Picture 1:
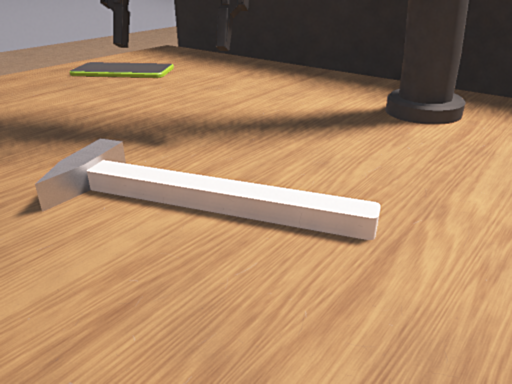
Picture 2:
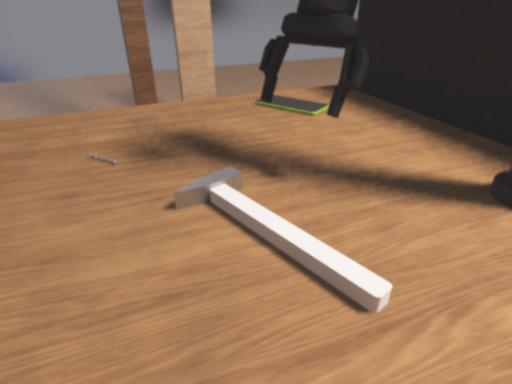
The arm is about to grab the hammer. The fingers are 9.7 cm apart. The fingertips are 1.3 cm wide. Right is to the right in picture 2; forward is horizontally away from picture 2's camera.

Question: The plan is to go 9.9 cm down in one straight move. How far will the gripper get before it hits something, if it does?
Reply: About 8.9 cm
